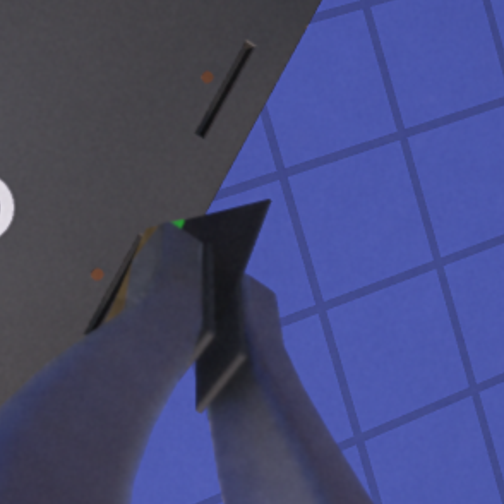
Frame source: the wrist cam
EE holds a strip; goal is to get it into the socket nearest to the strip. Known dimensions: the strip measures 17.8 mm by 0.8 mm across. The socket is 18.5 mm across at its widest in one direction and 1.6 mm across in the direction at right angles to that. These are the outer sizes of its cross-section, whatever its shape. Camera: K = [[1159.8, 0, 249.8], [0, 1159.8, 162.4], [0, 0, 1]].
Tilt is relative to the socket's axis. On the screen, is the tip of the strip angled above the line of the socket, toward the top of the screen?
No

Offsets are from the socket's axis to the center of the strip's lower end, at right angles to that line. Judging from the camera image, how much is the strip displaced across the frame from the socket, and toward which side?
4 mm toward the left

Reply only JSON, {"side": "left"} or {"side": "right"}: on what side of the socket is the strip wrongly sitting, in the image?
{"side": "left"}

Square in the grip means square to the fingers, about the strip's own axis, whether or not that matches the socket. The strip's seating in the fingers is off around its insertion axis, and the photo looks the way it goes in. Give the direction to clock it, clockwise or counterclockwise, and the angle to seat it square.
clockwise, 7°

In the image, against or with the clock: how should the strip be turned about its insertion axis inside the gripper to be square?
with the clock

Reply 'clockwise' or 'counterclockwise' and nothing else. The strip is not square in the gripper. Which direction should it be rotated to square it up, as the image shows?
clockwise

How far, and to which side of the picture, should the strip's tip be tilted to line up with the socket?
17° to the right

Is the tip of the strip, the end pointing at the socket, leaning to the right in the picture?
No

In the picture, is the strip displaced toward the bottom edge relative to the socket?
No

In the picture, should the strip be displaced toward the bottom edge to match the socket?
Yes

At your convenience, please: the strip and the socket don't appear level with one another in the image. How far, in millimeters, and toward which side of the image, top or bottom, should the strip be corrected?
Toward the bottom, 2 mm
